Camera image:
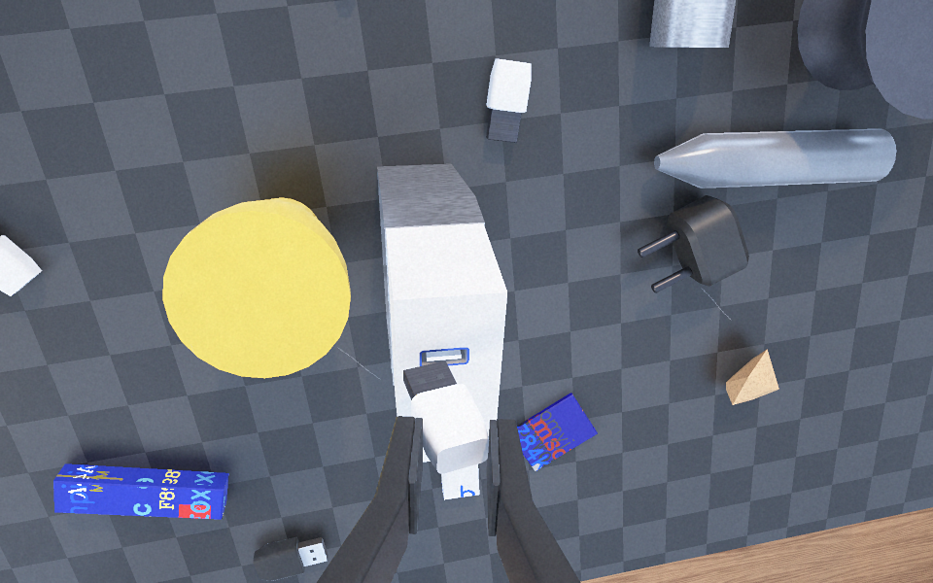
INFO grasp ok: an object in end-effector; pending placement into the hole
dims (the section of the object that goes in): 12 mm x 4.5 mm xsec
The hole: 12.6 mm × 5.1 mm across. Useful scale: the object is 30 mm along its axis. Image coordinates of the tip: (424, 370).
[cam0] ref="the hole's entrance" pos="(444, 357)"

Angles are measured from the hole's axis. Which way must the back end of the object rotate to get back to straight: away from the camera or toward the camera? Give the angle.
Toward the camera, 2°
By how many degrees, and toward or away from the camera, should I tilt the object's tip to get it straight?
2 degrees, away from the camera.
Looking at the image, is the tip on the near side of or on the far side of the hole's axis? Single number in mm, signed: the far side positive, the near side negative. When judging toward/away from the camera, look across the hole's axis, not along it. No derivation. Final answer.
+0.1
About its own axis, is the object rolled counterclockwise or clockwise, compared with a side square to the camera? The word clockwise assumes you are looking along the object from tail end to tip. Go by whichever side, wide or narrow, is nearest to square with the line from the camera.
clockwise
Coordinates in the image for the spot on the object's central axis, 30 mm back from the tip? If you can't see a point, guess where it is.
(463, 455)
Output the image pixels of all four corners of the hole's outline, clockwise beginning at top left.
(421, 352), (467, 348), (466, 362), (421, 366)
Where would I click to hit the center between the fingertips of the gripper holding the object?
(455, 443)
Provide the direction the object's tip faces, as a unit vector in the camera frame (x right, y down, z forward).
[-0.35, -0.57, 0.74]
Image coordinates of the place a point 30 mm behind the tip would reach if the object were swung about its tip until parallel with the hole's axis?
(437, 459)
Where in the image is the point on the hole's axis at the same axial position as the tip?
(446, 366)
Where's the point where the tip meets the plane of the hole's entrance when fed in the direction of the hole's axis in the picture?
(423, 361)
